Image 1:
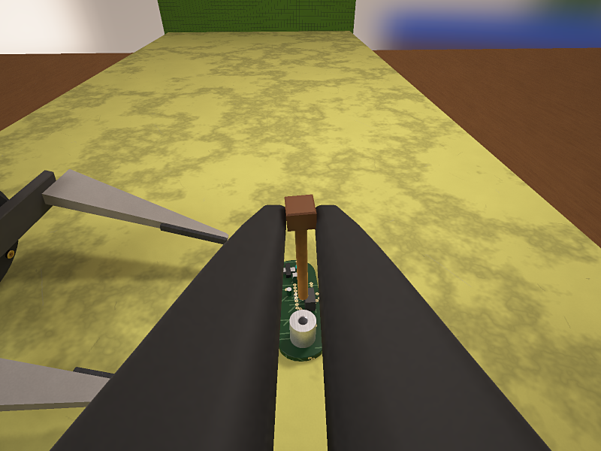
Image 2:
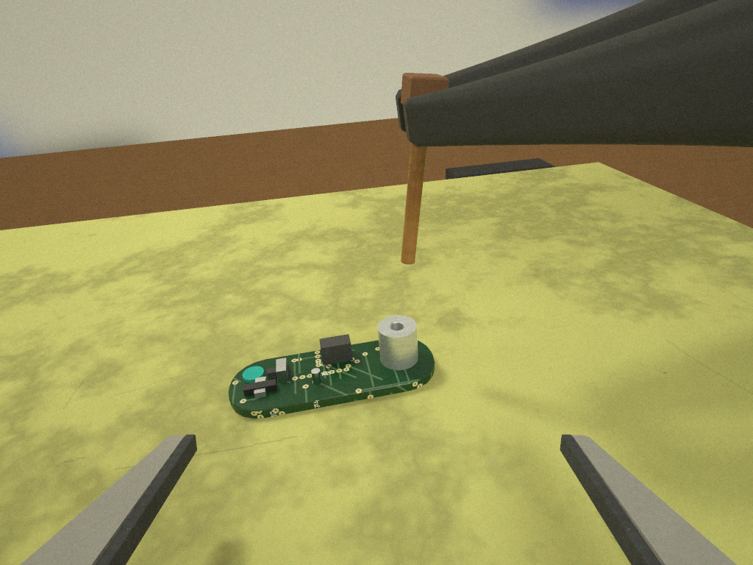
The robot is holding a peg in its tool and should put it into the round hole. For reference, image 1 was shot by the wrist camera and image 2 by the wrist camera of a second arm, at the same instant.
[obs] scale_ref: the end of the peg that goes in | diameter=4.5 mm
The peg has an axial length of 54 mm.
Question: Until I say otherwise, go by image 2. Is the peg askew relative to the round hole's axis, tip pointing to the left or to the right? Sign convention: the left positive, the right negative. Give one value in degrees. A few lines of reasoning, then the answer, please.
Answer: Tip at (407, 261)
50 mm back along its center line: (423, 93)
If it were straight, that would be at (399, 92)
The difference has a component of 24.1 px to the right
At about 3.78 px/mm, that's 24.1 / 3.78 = 6.4 mm
Its back end leans asin(6.4 / 50) = 7° that way, so its tip points to the left
=> 7
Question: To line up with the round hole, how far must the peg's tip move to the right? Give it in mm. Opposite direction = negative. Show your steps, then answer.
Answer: Tip at (407, 261), round hole at (397, 326)
Gap along the axis ≈ 24.1 mm
Pushed straight in, it lands at (410, 324)
Its miss has a component of 13.8 px to the right
Scale that way ≈ 2.93 px/mm
Offset = 13.8 / 2.93 = 4.7 mm
=> -4.7
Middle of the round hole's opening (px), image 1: (302, 320)
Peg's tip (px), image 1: (303, 295)
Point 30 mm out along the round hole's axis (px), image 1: (303, 278)
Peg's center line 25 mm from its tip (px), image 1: (301, 260)
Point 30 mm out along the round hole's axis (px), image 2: (391, 245)
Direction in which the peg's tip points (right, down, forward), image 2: [-0.05, 0.87, 0.49]
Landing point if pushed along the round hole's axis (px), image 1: (302, 328)
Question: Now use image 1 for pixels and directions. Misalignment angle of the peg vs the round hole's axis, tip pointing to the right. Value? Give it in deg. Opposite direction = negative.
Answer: 1
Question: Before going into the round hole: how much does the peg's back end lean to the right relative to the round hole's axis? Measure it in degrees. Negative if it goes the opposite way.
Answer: -1
